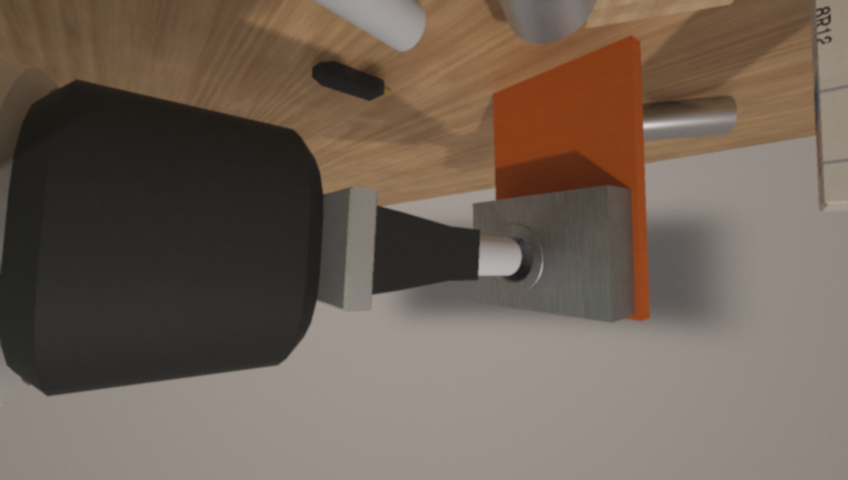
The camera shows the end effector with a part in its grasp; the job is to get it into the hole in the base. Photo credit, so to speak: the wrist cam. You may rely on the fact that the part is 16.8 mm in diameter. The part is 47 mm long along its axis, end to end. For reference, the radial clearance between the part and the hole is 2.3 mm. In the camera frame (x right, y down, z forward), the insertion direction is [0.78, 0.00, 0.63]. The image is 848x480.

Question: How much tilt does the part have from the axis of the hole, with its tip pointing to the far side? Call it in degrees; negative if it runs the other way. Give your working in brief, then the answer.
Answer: Tip at (506, 256)
10 mm back along its center line: (490, 255)
If it were straight, that would be at (491, 257)
The difference has a component of 0.7 px to the far side
At about 1.77 px/mm, that's 0.7 / 1.77 = 0.4 mm
Its back end leans asin(0.4 / 10) = 2° that way, so its tip points to the near side
Final answer: -2
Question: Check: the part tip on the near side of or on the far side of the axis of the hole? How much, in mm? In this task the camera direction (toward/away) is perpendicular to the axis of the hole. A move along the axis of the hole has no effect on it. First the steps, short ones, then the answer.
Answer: Tip at (506, 256), hole at (512, 258)
Gap along the axis ≈ 10.4 mm
Pushed straight in, it lands at (520, 255)
Its miss has a component of 8.7 px to the near side
Scale that way ≈ 1.73 px/mm
Offset = 8.7 / 1.73 = 5.0 mm
Final answer: 5.0 mm to the near side
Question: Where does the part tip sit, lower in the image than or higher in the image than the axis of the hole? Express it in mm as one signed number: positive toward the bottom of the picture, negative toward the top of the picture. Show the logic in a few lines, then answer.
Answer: Tip at (506, 256), hole at (512, 258)
Gap along the axis ≈ 10.4 mm
Pushed straight in, it lands at (520, 255)
Its miss has a component of 2.2 px toward the top of the picture
Scale that way ≈ 2.13 px/mm
Offset = 2.2 / 2.13 = 1.0 mm
Final answer: -1.0
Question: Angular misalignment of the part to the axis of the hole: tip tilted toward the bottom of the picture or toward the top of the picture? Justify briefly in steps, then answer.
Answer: Tip at (506, 256)
10 mm back along its center line: (490, 255)
If it were straight, that would be at (491, 257)
The difference has a component of 1.7 px toward the top of the picture
At about 2.32 px/mm, that's 1.7 / 2.32 = 0.7 mm
Its back end leans asin(0.7 / 10) = 4° that way, so its tip points toward the bottom of the picture
Final answer: down
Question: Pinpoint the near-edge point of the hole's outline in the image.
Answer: (531, 257)
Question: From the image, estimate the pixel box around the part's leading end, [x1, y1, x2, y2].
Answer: [492, 238, 521, 275]
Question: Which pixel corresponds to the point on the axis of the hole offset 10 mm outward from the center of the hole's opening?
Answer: (498, 259)
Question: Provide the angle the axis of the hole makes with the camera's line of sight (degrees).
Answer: 38
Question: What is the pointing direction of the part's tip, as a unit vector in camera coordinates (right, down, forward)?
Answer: [0.81, 0.06, 0.59]
